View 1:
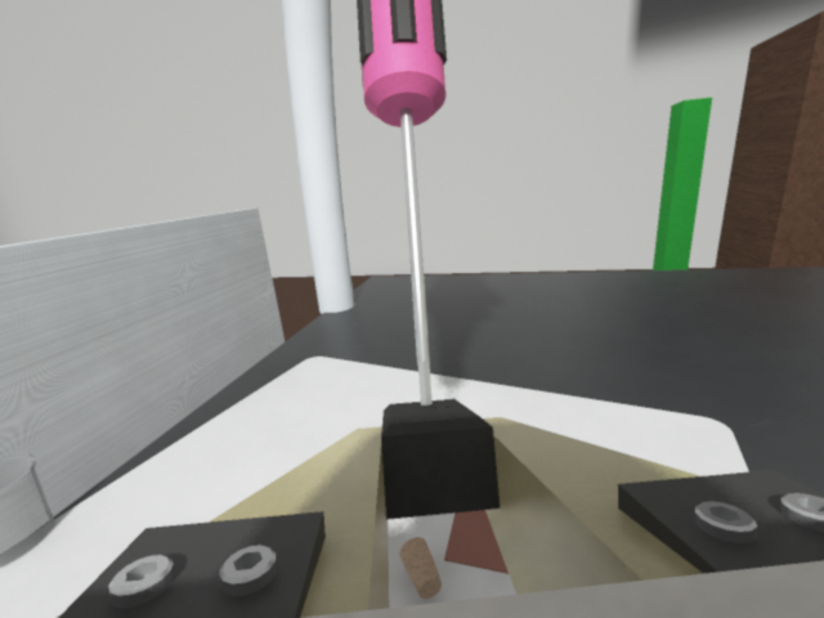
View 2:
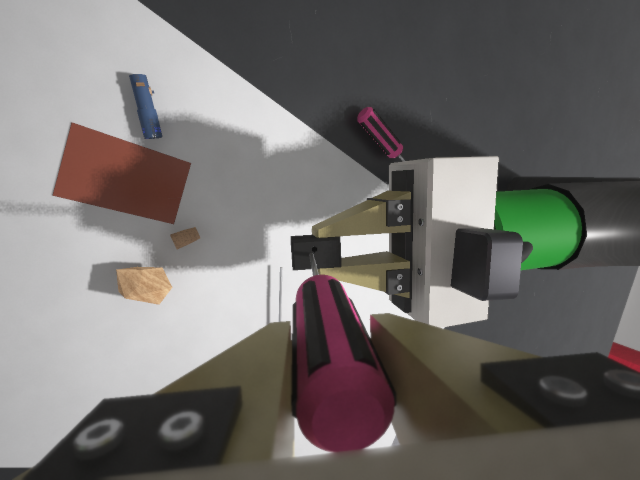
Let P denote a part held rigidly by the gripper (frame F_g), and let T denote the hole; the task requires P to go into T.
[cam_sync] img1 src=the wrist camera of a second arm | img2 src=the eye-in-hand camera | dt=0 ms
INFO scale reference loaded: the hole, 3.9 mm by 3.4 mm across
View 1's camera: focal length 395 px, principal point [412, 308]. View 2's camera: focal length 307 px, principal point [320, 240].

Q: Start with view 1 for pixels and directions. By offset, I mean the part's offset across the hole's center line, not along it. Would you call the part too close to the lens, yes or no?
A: No
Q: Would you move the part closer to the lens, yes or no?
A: Yes
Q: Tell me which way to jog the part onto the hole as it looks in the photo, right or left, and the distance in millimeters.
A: Right, 3.4 millimeters
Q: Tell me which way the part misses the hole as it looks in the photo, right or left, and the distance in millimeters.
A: Left, 3.4 millimeters
